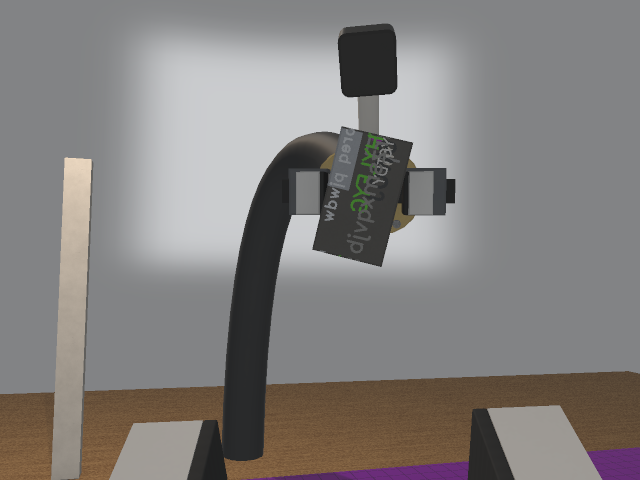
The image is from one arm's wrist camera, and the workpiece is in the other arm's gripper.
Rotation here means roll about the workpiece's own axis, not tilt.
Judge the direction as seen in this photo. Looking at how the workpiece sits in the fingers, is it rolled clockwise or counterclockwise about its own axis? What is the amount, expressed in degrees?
clockwise, 13 degrees

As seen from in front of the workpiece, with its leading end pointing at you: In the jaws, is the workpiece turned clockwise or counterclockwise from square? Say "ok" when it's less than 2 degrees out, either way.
clockwise

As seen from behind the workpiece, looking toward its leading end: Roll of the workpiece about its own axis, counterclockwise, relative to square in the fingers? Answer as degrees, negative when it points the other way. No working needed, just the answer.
+13
